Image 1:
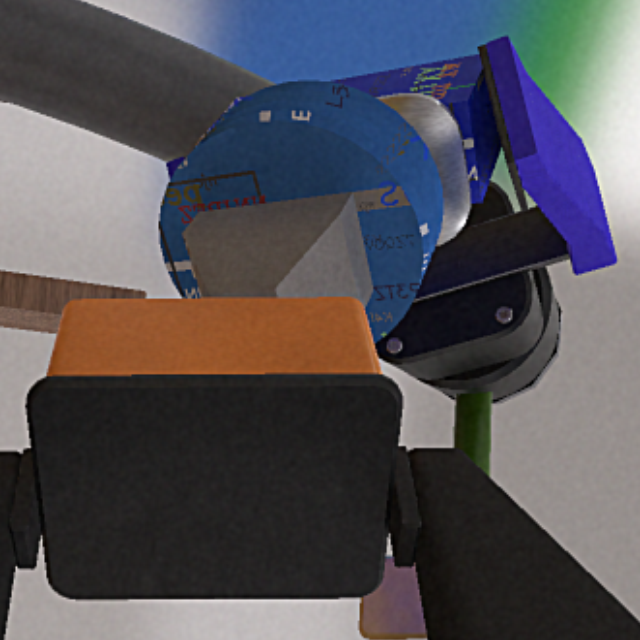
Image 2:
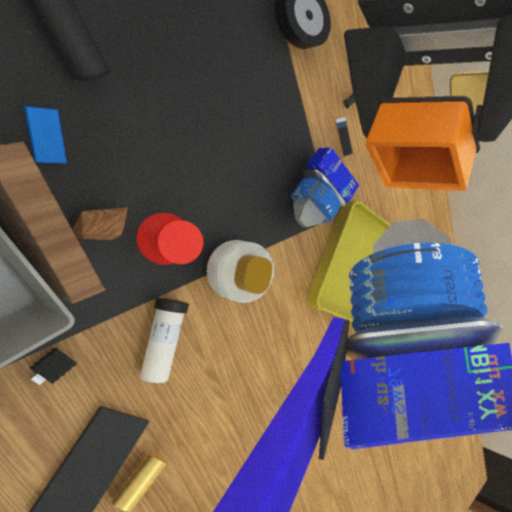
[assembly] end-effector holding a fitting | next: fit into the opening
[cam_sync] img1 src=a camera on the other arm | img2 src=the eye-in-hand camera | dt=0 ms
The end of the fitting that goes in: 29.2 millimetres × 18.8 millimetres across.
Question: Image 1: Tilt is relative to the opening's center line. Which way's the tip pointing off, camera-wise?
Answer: Away from the camera.
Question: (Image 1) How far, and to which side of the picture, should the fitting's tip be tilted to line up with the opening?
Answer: 20.3° to the right
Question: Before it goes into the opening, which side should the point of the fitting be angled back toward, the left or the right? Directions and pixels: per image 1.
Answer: It should be angled back toward the right.
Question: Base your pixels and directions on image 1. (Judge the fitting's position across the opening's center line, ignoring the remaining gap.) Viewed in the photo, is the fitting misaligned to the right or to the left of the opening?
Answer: Right
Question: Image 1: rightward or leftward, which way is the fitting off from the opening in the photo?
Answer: rightward
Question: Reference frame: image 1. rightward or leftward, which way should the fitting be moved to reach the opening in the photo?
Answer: leftward
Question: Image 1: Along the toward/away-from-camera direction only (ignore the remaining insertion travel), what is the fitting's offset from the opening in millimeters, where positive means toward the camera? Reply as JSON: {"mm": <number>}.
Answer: {"mm": -2.5}
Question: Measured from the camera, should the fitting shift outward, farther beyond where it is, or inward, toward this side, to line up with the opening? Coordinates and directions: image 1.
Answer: Inward
